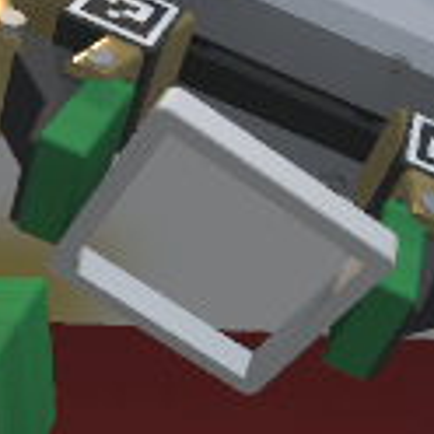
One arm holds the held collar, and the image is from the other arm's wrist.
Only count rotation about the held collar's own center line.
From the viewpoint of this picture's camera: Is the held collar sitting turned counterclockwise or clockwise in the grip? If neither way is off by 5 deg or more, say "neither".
Clockwise
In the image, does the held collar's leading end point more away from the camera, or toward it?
Toward
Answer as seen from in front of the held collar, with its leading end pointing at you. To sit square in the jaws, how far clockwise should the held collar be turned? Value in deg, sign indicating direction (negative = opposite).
-13.1
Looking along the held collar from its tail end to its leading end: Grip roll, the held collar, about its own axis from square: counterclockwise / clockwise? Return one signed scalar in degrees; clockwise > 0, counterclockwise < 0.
-13.1
